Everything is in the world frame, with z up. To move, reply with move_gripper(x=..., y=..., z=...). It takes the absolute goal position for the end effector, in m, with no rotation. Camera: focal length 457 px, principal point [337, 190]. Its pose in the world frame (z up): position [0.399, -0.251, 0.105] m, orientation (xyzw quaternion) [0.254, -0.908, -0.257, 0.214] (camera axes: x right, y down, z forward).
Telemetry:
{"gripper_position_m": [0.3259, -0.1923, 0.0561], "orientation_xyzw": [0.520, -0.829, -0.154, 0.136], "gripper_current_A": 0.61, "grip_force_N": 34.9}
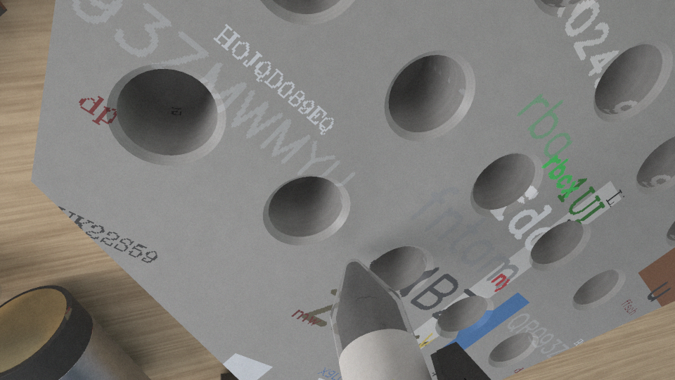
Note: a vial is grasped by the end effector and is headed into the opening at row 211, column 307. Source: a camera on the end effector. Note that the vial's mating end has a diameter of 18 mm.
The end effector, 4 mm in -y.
move_gripper(x=0.3259, y=-0.1963, z=0.0561)
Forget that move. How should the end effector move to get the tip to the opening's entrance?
move_gripper(x=0.3443, y=-0.1993, z=0.0508)
